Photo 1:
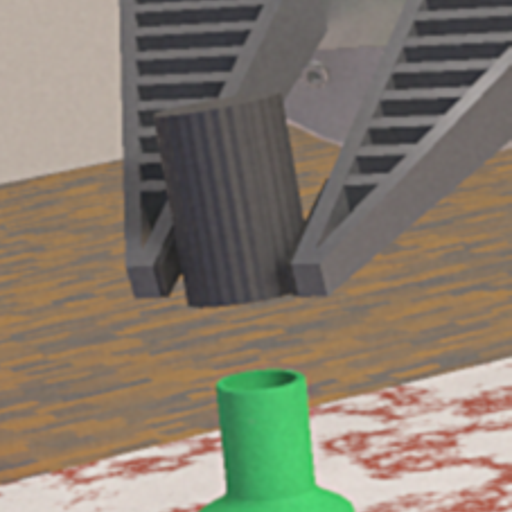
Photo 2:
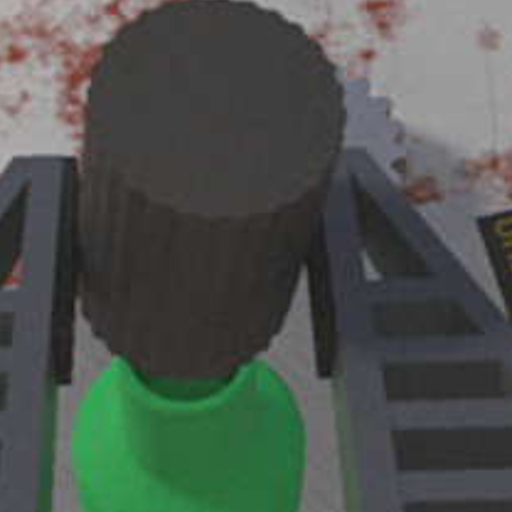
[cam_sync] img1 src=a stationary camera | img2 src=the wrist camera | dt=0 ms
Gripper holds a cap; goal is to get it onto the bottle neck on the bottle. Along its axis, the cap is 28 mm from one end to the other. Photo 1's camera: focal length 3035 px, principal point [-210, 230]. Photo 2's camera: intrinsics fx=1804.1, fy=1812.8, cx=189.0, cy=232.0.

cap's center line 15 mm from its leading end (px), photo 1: [233, 193]
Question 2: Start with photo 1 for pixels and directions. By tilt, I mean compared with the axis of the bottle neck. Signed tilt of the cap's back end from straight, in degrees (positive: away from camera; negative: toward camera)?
+5°
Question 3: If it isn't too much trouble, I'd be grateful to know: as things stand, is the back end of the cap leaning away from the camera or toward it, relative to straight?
Away
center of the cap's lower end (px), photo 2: [183, 279]
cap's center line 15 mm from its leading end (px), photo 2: [200, 193]
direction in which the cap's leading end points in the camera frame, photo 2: [-0.09, 0.47, 0.88]
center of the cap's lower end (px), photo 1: [251, 294]
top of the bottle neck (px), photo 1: [260, 380]
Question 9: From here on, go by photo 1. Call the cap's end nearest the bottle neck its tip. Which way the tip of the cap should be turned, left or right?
It should be turned to the left.
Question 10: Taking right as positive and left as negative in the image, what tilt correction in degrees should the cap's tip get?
-4°
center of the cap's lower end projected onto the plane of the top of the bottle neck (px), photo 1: [259, 380]
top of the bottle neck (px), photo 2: [185, 348]
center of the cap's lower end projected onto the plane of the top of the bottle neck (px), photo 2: [186, 348]
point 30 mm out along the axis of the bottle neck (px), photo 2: [179, 171]
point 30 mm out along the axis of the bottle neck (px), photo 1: [240, 179]
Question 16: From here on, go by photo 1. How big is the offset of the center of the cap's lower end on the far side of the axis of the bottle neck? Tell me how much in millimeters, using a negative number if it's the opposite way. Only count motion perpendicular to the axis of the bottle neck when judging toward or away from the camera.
0.0
